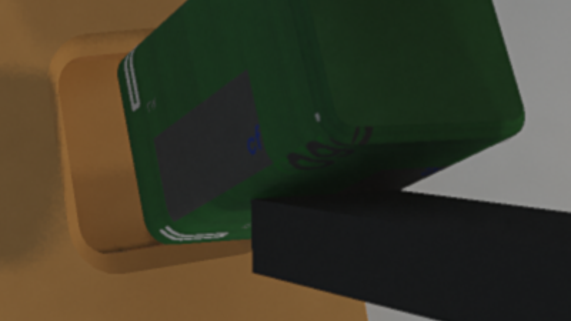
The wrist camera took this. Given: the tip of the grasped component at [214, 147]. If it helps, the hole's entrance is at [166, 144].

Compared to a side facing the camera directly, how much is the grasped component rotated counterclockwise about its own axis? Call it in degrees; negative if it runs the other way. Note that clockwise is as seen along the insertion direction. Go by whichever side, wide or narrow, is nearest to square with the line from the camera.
-27
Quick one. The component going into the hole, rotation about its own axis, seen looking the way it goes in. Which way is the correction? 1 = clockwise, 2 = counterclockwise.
2
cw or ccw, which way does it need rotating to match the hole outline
ccw
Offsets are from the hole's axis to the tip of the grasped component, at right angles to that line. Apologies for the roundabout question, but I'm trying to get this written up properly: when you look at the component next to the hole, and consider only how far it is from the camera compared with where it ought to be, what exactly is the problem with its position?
It's too close to the camera
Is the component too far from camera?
No
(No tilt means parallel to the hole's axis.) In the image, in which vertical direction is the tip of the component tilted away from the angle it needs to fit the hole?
Down
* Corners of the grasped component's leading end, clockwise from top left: [120, 67], [271, 64], [308, 226], [151, 237]
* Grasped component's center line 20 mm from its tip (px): [329, 70]
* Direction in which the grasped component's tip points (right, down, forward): [-0.32, 0.38, 0.87]
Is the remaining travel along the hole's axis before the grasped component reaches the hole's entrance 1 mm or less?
No
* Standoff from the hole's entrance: 10.2 mm
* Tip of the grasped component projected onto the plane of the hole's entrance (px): [162, 157]
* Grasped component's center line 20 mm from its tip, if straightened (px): [341, 120]
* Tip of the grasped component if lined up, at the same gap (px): [217, 132]
